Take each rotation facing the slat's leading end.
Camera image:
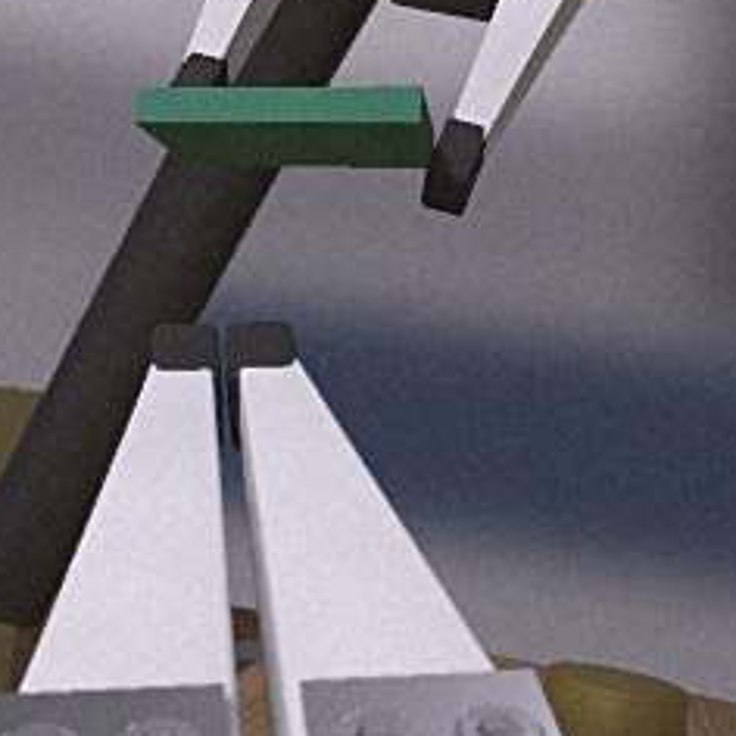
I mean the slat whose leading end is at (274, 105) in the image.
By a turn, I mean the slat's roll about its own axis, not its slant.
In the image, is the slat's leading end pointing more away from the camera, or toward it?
Toward
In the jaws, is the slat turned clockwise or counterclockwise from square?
Counterclockwise
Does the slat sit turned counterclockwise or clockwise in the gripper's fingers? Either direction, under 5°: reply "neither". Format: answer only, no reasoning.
Counterclockwise
